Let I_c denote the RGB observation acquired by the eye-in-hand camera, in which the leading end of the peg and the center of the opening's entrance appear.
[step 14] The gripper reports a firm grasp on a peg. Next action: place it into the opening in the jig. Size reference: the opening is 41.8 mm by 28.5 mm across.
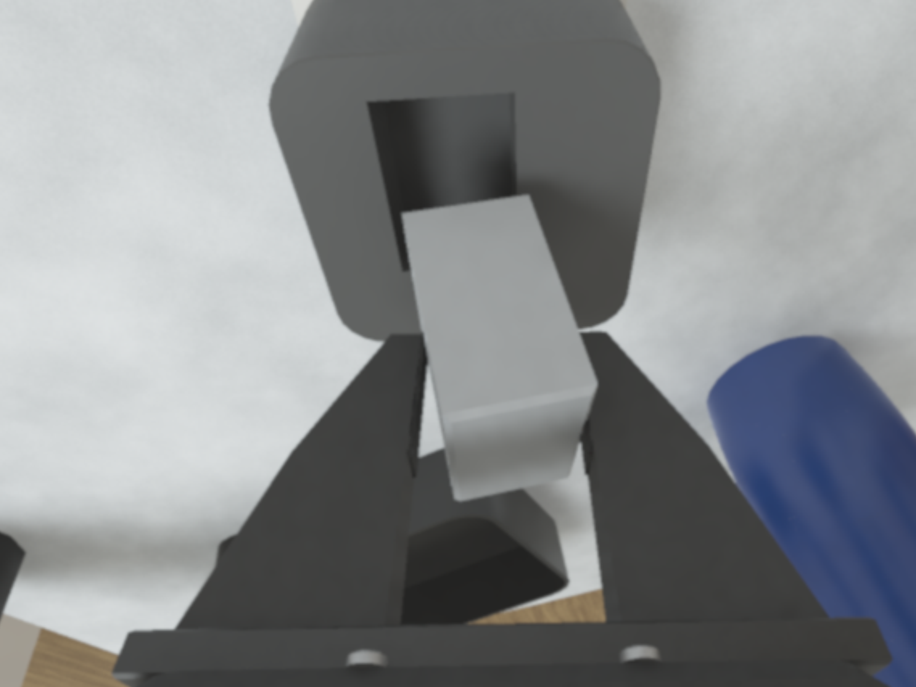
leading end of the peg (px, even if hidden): x=468, y=265
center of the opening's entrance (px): x=451, y=193
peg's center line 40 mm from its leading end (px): x=507, y=415
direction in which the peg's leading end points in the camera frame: [-0.23, -0.83, 0.51]
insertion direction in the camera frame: [-0.06, -0.75, 0.65]
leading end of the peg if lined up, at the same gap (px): x=451, y=208
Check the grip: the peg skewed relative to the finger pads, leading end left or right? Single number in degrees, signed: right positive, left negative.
-12.1
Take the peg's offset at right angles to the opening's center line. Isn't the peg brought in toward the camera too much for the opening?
No
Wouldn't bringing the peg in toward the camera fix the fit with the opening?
Yes
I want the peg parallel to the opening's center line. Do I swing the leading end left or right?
right
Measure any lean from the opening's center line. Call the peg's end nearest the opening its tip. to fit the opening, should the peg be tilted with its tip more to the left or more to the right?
right
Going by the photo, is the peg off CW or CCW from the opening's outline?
It's off 1.8° CW.
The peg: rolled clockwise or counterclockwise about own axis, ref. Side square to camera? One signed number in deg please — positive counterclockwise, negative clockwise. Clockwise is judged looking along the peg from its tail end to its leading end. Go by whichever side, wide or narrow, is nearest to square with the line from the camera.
-8.2
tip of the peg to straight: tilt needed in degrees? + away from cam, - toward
+8.8°
